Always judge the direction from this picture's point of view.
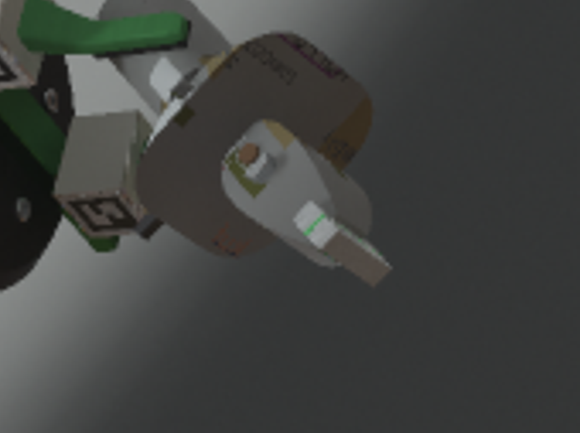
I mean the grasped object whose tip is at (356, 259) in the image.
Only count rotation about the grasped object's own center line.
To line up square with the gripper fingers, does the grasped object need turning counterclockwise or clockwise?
Clockwise

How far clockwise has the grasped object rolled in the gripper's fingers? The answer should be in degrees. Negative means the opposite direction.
-12
